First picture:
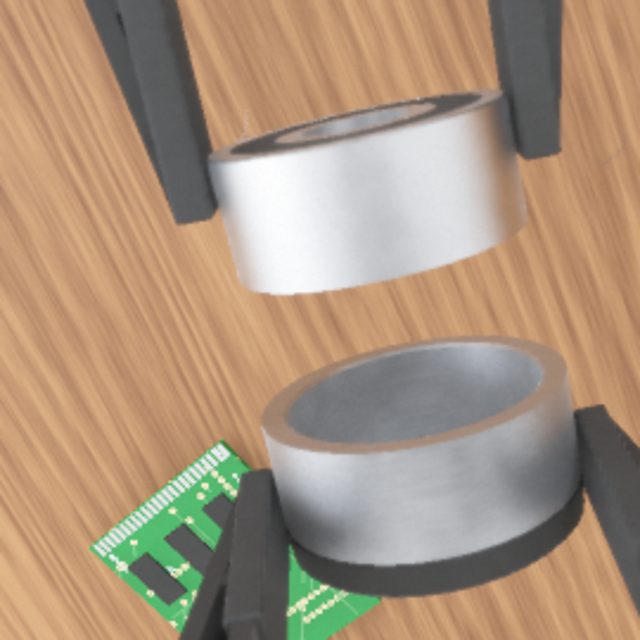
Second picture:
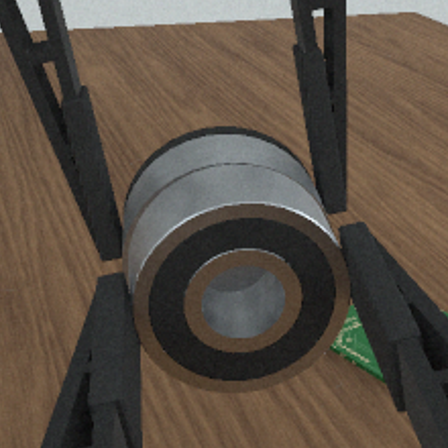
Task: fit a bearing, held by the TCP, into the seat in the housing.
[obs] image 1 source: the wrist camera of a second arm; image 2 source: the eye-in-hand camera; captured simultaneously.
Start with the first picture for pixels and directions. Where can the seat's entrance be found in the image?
[413, 388]
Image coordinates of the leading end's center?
[383, 246]
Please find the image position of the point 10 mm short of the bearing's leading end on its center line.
[367, 176]
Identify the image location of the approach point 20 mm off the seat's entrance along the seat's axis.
[391, 270]
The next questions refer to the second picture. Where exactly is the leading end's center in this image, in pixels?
[231, 258]
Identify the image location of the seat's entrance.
[230, 262]
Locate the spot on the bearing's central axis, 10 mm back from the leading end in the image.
[238, 283]
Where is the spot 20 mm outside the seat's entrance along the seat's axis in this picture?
[239, 305]
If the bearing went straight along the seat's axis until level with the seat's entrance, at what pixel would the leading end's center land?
[220, 202]
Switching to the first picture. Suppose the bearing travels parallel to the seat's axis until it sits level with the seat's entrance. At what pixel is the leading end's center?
[417, 423]
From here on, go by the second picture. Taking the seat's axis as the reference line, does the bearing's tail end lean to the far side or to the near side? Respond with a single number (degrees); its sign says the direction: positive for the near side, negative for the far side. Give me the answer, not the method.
-1
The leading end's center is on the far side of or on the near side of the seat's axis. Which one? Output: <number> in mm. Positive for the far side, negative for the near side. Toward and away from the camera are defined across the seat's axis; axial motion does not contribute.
-15.8
